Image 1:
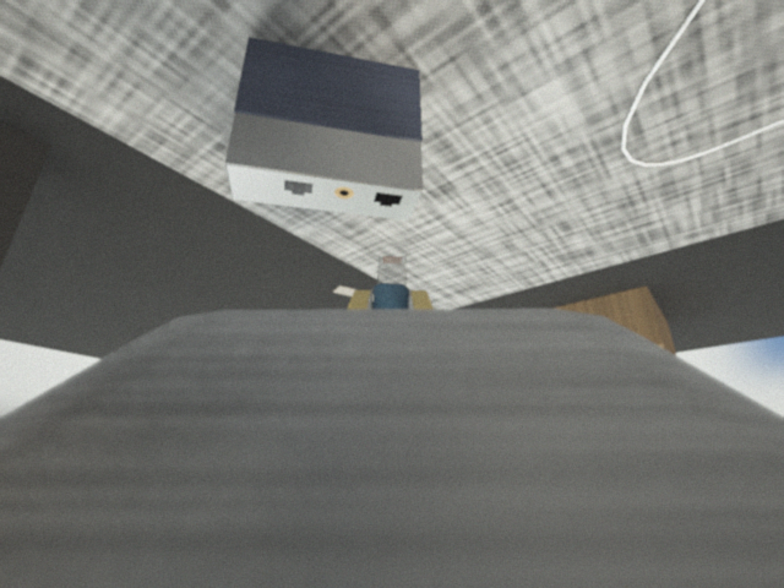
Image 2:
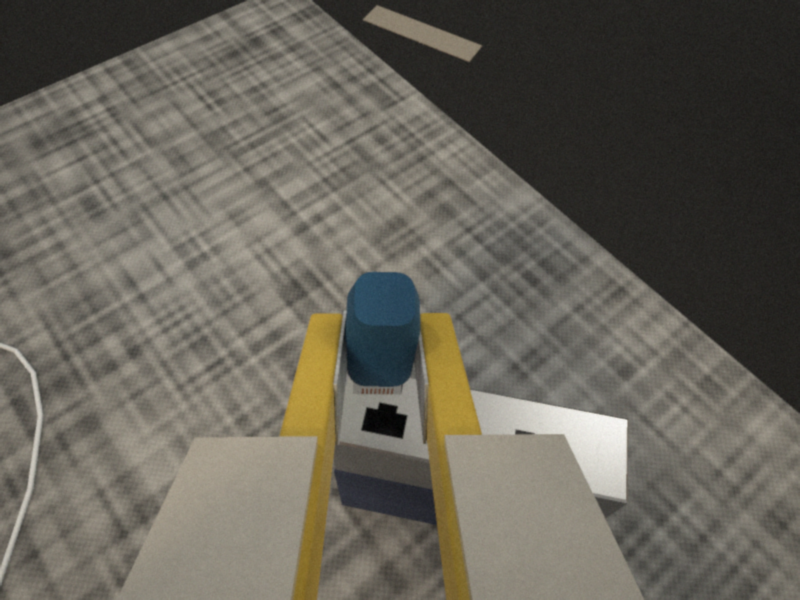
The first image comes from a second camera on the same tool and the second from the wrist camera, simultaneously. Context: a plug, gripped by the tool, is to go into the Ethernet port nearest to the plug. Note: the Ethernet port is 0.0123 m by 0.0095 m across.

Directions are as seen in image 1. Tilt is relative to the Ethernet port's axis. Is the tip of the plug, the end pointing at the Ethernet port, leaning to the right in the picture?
Yes
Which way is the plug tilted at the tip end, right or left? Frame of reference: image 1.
Right
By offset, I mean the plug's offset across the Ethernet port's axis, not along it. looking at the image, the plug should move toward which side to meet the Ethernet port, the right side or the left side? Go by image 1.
the left side
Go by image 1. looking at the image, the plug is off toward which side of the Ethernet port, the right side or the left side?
the right side
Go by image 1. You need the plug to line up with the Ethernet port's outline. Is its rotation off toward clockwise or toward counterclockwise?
It's off toward counterclockwise.
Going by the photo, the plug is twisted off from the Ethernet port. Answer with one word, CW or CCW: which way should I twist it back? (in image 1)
CW
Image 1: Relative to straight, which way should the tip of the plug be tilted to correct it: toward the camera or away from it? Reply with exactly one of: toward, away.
toward
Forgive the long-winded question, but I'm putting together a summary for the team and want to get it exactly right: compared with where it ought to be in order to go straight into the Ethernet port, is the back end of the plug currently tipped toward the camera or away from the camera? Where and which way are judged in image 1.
Toward
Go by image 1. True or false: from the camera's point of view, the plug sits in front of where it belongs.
True
